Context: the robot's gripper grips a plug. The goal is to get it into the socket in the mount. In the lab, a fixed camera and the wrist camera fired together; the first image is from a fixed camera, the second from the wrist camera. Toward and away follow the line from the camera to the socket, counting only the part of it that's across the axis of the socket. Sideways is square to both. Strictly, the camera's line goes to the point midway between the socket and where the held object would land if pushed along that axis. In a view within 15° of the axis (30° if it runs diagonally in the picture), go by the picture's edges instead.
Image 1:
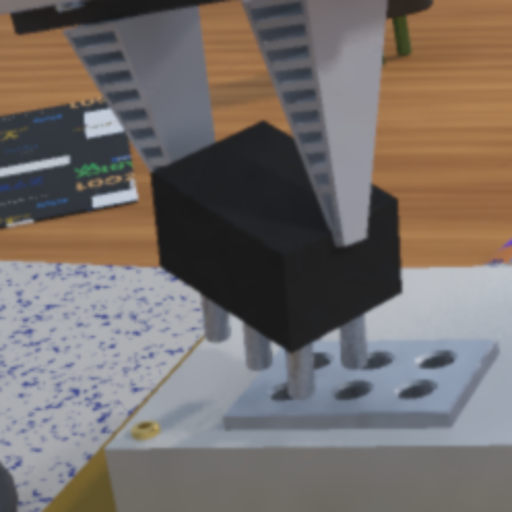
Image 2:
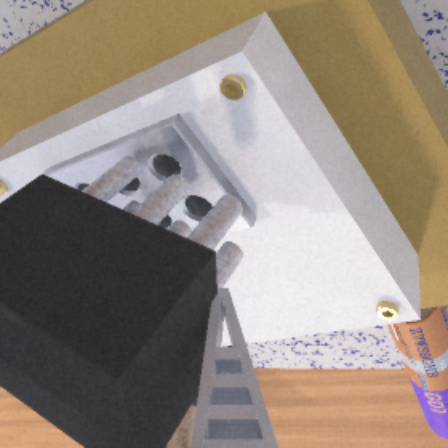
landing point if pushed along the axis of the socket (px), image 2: (191, 188)
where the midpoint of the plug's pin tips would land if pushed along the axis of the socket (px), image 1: (290, 374)
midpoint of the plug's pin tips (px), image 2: (181, 207)
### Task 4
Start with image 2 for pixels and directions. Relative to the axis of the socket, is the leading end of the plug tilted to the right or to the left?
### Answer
right
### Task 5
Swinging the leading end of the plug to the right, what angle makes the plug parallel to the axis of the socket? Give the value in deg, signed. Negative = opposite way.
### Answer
-14
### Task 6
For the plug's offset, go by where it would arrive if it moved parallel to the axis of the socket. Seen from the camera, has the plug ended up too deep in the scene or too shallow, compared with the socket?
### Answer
Too shallow
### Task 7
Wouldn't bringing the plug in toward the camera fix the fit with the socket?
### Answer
No
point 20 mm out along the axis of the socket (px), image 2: (91, 281)
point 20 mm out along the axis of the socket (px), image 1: (346, 273)
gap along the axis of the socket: 5.2 mm
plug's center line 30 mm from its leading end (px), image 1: (275, 210)
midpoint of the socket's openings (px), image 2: (141, 202)
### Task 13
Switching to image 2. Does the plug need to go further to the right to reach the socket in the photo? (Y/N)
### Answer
N
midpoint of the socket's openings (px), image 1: (362, 375)
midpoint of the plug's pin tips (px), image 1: (285, 348)
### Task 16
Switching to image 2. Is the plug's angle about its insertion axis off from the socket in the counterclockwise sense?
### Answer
No.
